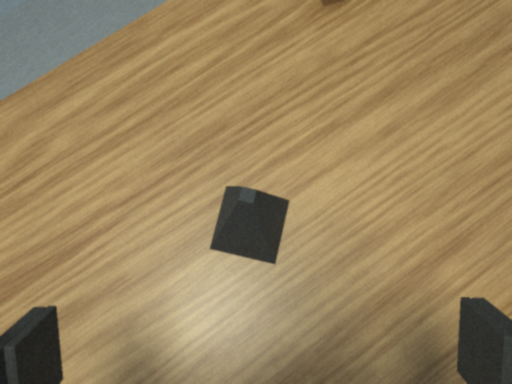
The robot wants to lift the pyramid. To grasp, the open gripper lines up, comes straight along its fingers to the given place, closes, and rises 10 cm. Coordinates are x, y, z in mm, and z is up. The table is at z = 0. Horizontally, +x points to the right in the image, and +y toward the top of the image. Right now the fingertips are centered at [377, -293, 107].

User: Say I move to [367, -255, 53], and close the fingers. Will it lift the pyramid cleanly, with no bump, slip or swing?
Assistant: No.

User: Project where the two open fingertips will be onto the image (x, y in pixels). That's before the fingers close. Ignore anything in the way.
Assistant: [100, 239] and [367, 233]

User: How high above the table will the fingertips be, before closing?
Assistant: 53 mm
